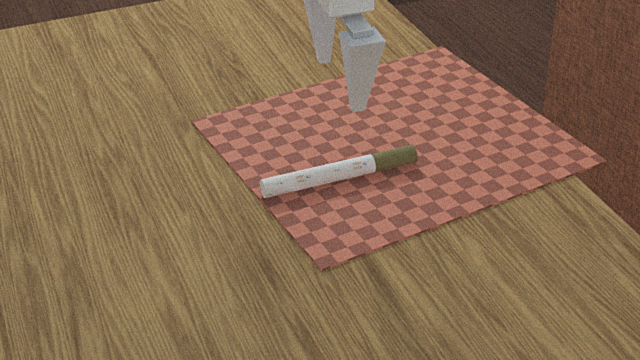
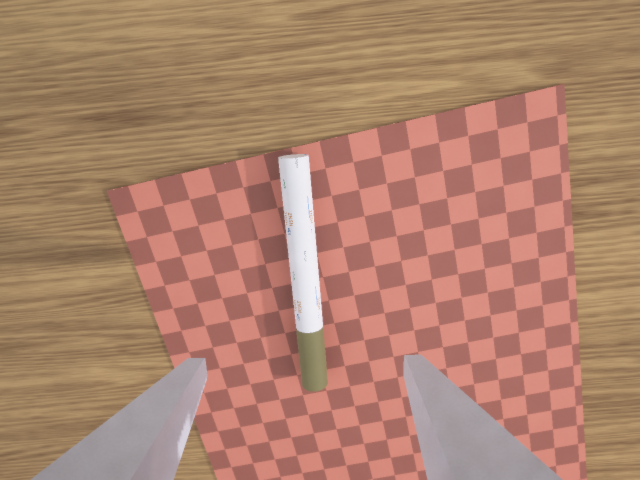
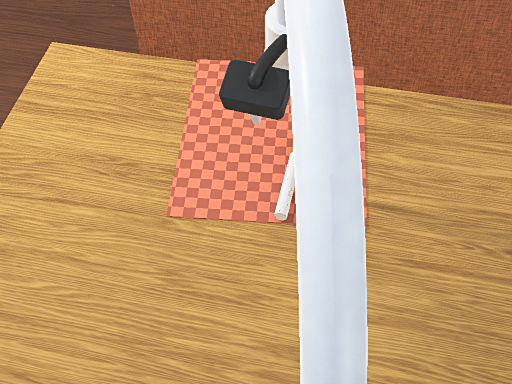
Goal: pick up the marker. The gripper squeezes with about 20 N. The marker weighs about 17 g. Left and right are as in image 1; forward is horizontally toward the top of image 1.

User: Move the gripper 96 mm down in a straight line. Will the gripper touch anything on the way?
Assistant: Yes.
